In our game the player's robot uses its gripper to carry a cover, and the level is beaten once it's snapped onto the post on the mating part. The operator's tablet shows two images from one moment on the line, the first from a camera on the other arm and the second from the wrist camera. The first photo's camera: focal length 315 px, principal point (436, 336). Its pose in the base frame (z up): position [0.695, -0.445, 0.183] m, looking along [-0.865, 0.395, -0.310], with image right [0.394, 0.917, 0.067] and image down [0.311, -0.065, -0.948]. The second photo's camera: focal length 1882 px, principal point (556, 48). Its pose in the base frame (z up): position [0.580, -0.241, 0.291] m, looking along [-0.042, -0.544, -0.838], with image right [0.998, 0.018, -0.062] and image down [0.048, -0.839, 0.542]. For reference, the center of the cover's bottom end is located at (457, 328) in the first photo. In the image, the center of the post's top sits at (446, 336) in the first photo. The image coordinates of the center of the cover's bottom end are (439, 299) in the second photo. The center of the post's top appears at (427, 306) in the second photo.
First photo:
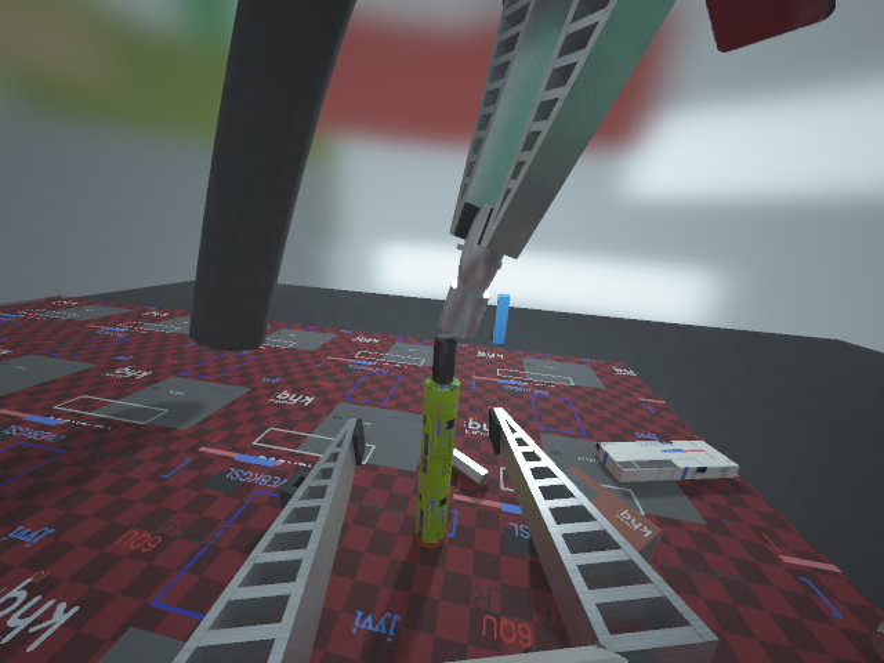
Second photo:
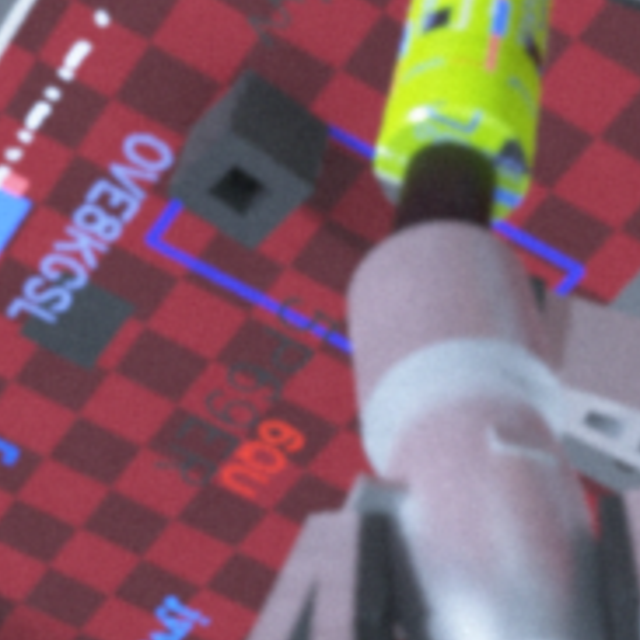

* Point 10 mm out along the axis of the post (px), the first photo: (447, 317)
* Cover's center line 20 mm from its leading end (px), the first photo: (469, 292)
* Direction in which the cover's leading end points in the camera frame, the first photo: [-0.26, 0.85, 0.45]
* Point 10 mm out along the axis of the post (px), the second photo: (416, 368)
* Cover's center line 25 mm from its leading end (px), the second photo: (469, 444)
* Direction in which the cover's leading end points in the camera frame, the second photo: [-0.17, -0.43, 0.89]
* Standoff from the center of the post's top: 4.4 mm
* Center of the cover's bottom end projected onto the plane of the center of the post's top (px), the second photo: (444, 273)
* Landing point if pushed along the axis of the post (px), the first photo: (456, 337)
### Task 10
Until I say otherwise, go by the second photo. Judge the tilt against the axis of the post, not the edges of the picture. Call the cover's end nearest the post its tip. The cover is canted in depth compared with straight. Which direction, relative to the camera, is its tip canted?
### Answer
Away from the camera
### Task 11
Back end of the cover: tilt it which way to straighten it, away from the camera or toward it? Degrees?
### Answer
Away from the camera, 9.0°
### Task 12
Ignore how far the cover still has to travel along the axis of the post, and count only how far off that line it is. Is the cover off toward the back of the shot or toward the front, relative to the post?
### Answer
Toward the front
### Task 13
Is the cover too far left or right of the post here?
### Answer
right
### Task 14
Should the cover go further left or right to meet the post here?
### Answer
left
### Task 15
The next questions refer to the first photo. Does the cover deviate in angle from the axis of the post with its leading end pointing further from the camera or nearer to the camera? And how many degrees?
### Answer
8.6° further
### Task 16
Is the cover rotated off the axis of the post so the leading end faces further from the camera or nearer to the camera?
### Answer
Further
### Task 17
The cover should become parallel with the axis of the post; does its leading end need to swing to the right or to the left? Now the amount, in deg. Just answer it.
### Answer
12.1° right
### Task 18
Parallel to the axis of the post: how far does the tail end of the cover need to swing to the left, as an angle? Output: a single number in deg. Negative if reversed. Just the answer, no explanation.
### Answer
12.1
